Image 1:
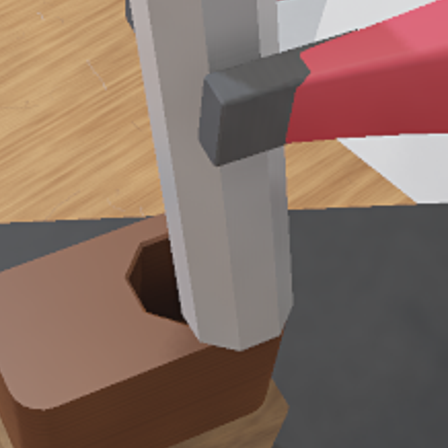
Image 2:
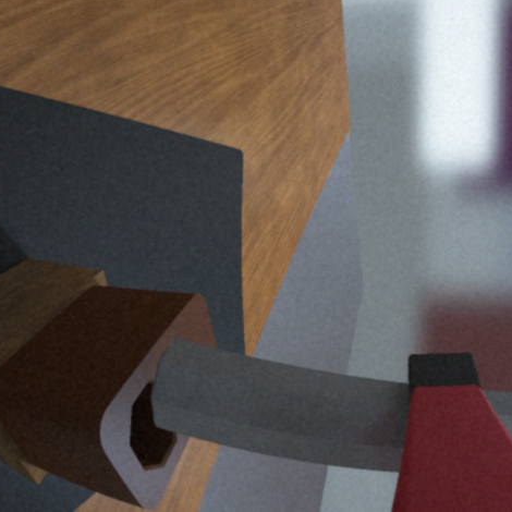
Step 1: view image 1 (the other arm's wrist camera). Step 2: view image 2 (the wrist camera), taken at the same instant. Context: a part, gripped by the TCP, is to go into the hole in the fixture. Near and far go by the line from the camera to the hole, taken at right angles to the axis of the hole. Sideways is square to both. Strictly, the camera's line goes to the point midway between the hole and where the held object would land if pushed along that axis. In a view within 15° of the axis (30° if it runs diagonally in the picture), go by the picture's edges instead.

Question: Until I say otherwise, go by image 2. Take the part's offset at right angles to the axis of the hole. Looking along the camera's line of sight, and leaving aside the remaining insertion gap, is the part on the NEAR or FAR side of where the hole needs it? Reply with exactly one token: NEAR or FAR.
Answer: NEAR
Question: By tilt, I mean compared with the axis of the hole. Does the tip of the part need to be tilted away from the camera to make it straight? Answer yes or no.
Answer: yes
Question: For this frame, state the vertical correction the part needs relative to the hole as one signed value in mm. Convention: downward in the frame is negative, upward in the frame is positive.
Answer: -13.6 mm
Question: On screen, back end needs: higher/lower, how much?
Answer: Higher, 6°
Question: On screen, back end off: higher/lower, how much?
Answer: Lower, 6°
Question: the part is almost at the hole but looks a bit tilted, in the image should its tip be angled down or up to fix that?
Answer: its tip should be angled down.
